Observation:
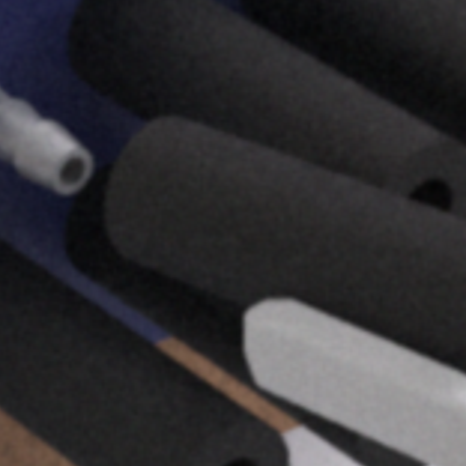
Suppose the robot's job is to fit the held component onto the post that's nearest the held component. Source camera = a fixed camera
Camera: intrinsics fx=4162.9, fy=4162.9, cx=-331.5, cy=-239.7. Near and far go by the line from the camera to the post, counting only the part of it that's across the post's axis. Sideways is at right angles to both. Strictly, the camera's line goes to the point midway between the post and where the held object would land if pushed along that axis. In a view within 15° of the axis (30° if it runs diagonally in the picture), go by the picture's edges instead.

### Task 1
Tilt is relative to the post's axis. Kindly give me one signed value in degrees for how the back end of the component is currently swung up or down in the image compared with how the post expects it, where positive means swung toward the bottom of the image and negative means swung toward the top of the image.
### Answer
-9°
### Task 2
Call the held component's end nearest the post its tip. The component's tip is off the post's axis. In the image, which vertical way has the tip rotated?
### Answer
Down
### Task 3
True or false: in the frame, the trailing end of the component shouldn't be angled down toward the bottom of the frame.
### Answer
False
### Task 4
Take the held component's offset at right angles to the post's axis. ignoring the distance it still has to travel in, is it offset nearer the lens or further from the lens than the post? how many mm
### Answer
nearer the lens, 2.5 mm
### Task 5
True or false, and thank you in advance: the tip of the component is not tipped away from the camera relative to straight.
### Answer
True
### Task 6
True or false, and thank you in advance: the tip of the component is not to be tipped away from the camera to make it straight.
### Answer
False
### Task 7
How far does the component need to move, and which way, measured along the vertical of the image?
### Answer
2.1 mm toward the bottom
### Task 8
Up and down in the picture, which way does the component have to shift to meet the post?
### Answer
Down
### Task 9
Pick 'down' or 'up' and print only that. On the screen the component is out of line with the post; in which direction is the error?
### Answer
up
